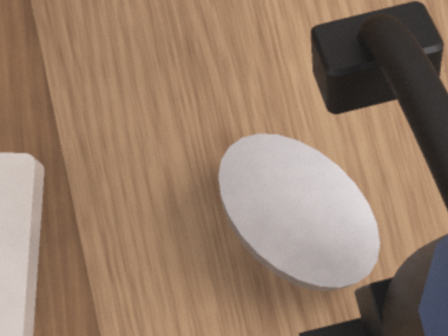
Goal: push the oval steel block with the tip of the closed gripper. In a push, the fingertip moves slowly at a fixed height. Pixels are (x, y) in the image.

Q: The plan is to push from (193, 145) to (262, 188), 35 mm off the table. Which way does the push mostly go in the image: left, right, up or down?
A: right

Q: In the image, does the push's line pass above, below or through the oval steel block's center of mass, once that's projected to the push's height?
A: Through it

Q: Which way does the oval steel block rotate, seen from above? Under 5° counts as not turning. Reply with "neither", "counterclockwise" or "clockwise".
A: neither
